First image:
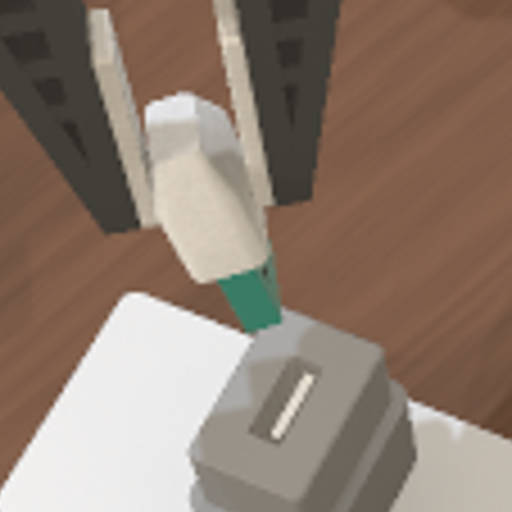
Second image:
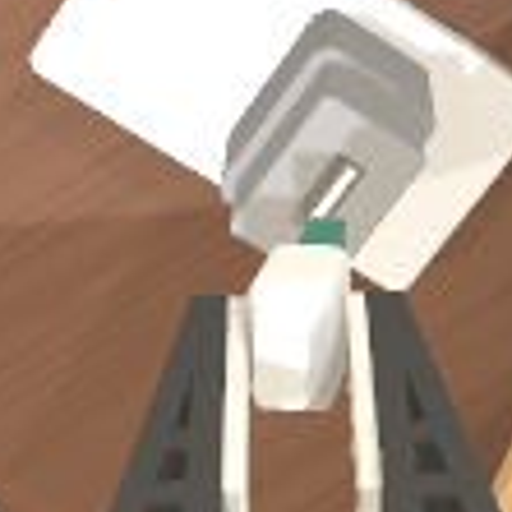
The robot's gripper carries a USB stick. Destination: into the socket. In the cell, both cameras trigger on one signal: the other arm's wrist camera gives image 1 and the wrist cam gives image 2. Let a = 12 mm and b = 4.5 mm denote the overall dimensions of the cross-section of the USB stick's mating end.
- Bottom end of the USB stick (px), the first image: (260, 289)
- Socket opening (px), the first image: (285, 399)
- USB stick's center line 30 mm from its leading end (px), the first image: (171, 128)
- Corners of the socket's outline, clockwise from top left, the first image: (291, 354), (324, 367), (279, 446), (246, 432)
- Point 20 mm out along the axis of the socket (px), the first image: (263, 319)
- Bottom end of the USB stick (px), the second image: (328, 265)
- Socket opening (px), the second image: (326, 195)
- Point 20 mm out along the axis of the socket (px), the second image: (326, 265)
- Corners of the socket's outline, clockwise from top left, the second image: (338, 151), (368, 170), (315, 238), (286, 220)
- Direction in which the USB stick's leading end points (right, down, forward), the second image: [0.20, -0.25, 0.95]
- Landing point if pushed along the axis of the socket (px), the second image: (329, 182)
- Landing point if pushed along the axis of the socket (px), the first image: (286, 386)
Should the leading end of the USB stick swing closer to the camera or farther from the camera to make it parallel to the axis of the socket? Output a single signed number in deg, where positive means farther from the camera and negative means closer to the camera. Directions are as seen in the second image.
-6
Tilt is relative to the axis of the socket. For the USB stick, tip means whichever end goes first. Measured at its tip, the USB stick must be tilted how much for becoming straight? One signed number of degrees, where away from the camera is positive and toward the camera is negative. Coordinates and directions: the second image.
-6°
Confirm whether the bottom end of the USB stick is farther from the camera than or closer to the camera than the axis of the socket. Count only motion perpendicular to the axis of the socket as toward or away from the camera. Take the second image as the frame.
Closer
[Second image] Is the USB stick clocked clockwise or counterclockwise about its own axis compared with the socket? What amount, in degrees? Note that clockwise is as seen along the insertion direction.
Counterclockwise, 36°
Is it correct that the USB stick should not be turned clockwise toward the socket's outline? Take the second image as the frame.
No
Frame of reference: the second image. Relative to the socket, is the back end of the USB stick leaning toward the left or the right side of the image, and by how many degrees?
Toward the left side, 9 degrees
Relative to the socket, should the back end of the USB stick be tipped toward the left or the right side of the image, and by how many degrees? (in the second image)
Toward the right side, 9 degrees
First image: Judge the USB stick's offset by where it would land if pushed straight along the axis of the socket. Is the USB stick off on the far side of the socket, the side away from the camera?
Yes
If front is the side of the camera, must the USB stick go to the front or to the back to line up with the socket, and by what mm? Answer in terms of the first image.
To the front, 1.8 mm.
